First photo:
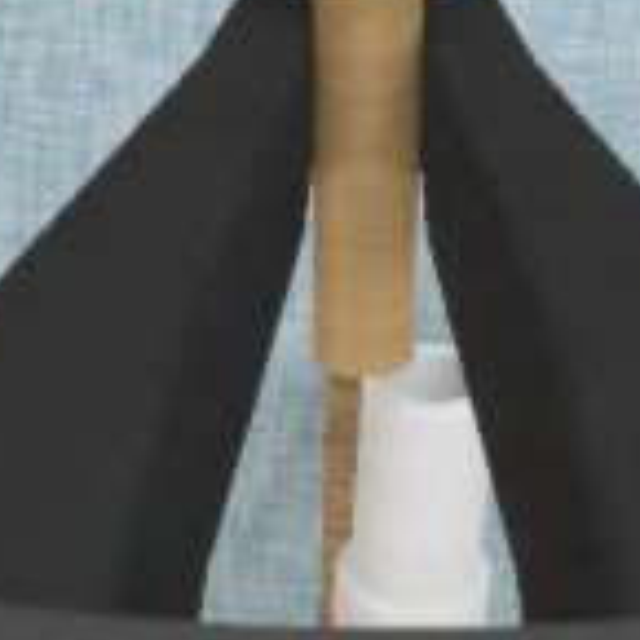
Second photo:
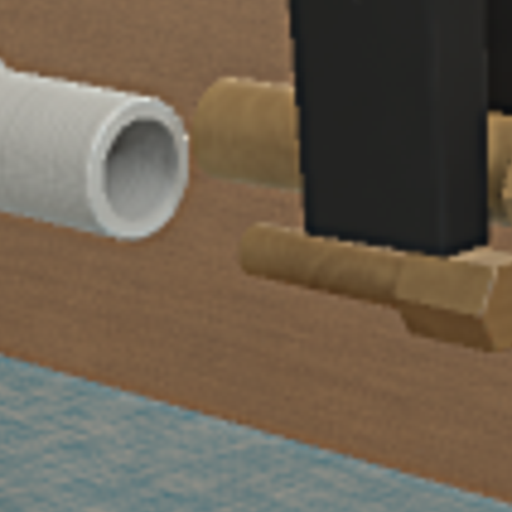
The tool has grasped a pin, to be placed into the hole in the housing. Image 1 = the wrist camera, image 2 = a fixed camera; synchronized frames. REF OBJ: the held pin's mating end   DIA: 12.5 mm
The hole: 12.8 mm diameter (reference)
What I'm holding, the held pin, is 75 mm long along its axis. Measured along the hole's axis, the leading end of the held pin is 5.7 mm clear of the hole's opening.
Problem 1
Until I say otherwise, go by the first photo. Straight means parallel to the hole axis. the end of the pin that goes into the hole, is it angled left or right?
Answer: right

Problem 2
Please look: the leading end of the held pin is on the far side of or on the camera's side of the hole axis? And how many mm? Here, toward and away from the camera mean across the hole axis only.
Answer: camera's side, 5 mm

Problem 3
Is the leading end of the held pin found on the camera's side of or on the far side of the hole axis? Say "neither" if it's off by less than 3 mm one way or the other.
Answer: camera's side

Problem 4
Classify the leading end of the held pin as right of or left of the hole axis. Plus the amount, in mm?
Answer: left, 9 mm
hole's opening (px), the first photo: [431, 375]
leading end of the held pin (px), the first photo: [364, 351]
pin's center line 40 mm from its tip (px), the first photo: [367, 48]
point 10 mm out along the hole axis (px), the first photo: [437, 308]
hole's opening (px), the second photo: [141, 169]
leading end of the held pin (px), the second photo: [226, 128]
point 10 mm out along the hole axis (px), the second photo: [200, 182]
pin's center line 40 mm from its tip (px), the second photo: [488, 168]
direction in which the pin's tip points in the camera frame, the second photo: [-0.78, -0.11, 0.61]
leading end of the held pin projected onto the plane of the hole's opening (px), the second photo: [192, 122]
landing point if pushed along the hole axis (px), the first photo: [361, 390]
